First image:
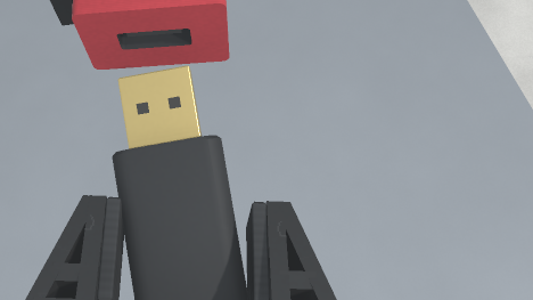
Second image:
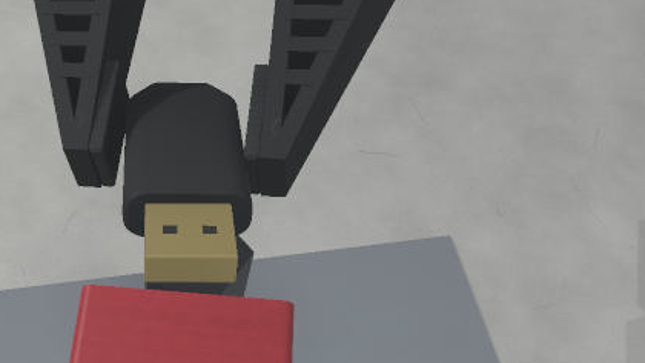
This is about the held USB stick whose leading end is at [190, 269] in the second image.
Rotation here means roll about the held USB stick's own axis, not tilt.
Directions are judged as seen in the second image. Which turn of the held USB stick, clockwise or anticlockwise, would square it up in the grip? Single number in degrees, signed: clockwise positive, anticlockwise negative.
-4
